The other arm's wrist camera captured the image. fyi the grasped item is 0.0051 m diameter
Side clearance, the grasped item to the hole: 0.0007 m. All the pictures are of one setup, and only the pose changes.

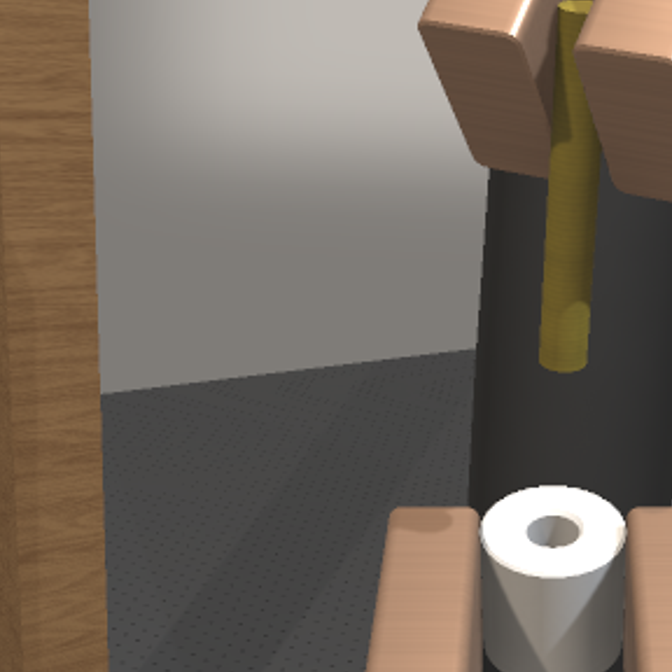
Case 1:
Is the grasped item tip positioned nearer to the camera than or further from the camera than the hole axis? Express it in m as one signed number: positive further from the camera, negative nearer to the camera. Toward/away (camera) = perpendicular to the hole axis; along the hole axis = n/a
-0.006

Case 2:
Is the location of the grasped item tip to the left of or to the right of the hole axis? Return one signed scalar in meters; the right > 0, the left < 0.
0.001

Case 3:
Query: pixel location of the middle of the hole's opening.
[553, 527]

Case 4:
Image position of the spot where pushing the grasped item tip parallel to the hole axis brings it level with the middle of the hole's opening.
[561, 557]

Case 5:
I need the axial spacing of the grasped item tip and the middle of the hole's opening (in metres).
0.027

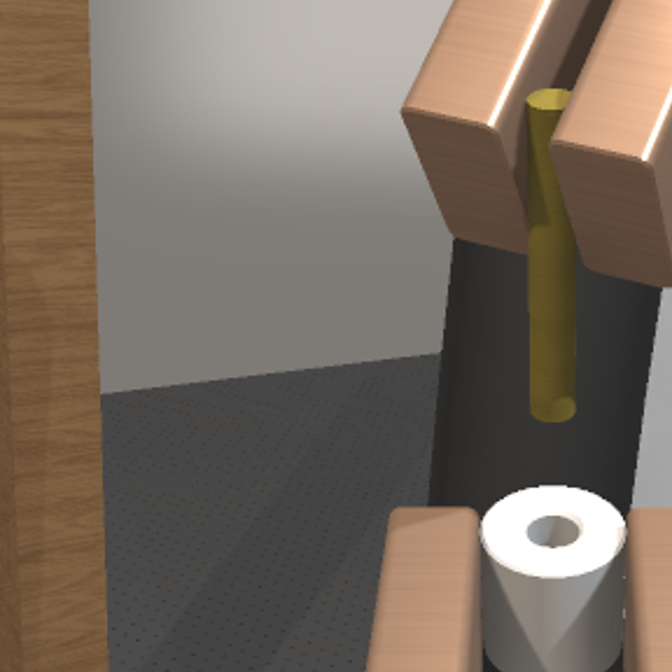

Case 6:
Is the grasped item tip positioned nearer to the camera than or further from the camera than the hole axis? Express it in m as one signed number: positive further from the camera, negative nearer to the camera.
0.000

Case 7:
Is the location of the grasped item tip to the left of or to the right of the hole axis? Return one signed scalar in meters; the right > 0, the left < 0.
0.000

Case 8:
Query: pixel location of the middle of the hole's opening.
[553, 527]

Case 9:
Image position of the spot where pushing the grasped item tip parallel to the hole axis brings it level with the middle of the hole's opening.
[552, 528]

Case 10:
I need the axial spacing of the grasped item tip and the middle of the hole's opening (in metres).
0.017

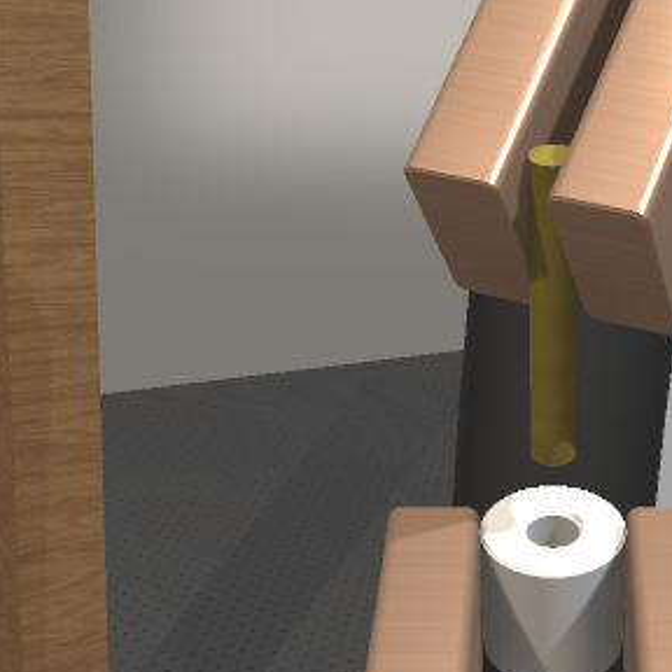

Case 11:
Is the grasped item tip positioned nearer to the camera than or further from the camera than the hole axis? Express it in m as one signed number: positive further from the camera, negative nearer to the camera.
0.000

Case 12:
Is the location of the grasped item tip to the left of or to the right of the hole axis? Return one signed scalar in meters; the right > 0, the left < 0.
0.000

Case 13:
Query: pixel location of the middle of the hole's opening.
[553, 527]

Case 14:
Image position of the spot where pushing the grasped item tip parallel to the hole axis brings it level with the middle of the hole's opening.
[553, 527]

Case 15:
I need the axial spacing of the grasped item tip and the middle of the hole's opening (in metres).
0.011

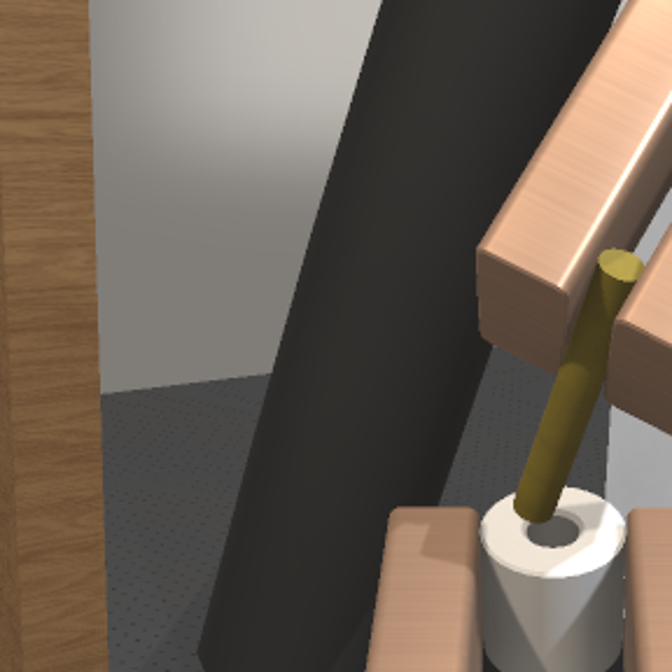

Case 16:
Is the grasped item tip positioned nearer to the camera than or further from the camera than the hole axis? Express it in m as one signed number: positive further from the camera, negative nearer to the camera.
0.000

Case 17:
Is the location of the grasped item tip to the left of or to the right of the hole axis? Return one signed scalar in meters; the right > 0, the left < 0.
-0.002

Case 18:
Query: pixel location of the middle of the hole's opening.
[553, 527]

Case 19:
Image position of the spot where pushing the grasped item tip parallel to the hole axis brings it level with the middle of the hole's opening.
[533, 526]

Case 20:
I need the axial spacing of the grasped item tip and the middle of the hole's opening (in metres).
0.003

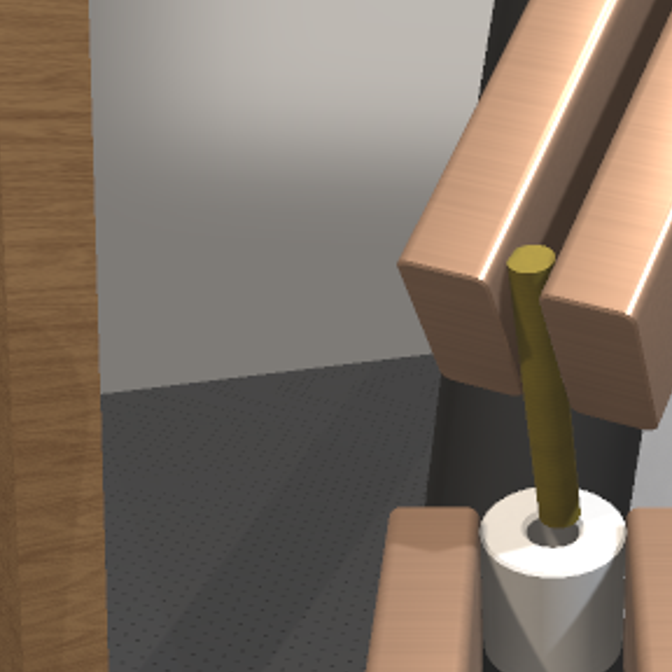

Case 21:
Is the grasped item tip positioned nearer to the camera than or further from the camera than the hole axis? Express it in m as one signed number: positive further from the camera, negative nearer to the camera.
0.002

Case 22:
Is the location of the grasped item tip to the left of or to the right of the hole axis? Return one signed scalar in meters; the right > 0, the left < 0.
0.001

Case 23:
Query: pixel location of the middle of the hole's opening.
[553, 527]

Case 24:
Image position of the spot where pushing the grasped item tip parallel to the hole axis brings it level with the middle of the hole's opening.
[559, 517]

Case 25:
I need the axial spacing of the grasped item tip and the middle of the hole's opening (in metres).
0.000

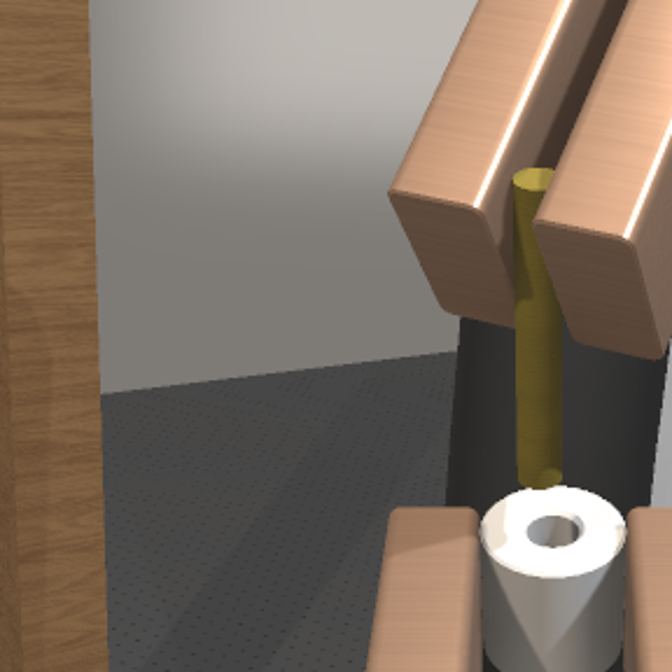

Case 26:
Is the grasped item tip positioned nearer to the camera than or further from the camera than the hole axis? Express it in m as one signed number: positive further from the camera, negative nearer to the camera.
-0.003

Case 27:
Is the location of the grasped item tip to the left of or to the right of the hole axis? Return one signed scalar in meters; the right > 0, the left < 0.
-0.002

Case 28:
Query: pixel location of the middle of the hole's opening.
[553, 527]

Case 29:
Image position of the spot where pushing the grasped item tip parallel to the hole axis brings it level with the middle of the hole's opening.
[540, 544]

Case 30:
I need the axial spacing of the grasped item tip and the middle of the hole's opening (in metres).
0.010

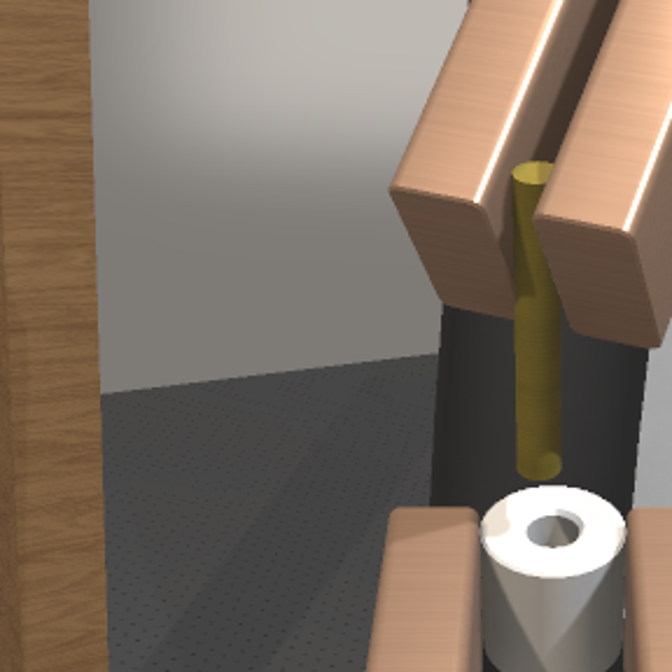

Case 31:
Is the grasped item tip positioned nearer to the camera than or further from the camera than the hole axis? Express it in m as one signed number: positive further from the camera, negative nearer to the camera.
0.000

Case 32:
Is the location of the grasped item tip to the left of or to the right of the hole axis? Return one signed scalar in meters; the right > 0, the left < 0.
-0.002

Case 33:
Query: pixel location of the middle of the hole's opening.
[553, 527]

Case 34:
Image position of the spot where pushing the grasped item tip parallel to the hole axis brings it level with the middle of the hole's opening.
[539, 530]

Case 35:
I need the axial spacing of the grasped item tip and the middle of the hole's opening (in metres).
0.009

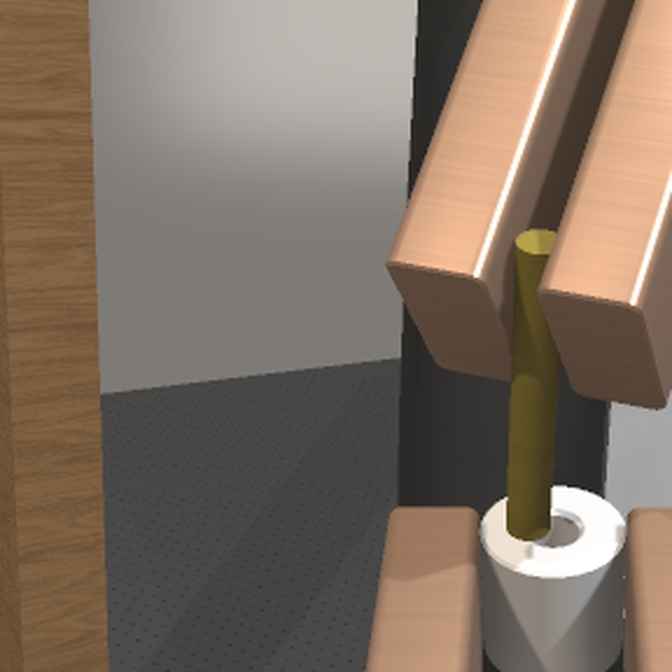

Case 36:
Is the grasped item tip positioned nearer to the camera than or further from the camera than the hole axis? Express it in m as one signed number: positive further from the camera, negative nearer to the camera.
-0.006

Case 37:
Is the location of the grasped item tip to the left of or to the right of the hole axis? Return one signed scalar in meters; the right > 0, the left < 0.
-0.003

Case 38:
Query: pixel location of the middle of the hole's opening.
[553, 527]

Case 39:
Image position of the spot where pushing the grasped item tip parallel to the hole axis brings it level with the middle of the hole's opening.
[528, 559]

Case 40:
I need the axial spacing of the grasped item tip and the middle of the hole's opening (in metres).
0.005
